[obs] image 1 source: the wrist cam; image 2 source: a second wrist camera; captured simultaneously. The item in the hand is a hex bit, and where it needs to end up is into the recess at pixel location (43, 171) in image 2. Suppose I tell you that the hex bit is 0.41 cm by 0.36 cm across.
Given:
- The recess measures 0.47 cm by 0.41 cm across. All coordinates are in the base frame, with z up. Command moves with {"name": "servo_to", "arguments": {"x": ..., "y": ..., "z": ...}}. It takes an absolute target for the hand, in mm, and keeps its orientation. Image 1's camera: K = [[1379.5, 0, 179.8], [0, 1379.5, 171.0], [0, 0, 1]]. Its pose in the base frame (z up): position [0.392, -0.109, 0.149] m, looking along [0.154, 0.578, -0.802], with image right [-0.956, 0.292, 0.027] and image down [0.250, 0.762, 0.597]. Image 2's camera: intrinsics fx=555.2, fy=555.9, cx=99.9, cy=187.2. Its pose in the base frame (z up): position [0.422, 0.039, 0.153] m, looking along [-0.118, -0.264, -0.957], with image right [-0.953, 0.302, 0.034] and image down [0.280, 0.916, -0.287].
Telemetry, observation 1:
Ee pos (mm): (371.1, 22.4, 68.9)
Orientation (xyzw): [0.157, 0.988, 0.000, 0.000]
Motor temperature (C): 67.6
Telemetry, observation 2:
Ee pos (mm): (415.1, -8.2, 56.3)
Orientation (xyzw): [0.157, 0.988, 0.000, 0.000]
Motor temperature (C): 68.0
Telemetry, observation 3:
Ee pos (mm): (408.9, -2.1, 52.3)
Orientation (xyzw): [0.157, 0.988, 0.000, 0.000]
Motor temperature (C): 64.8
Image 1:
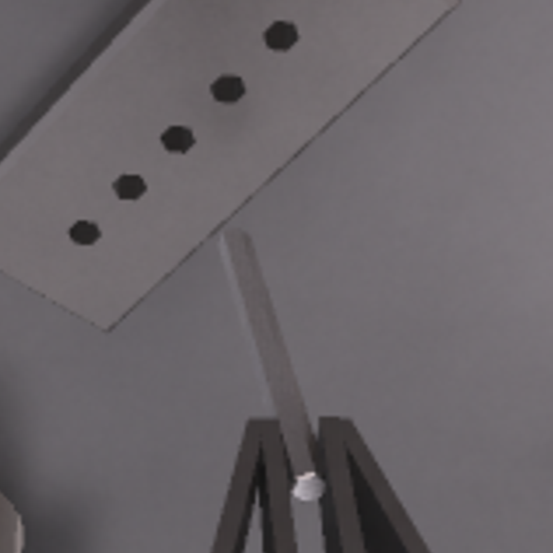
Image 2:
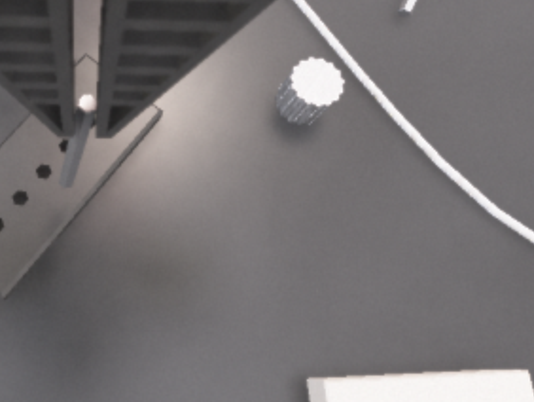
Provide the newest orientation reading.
[0.157, 0.988, 0.000, 0.000]
